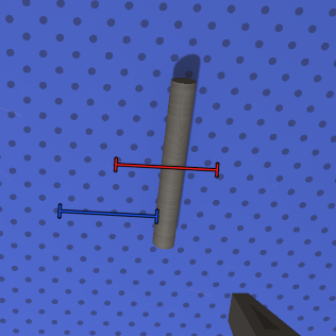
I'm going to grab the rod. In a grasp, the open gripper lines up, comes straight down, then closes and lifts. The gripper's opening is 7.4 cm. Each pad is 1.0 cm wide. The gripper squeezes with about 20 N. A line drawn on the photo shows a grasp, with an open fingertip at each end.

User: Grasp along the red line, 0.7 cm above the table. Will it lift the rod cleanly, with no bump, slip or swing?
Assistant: Yes
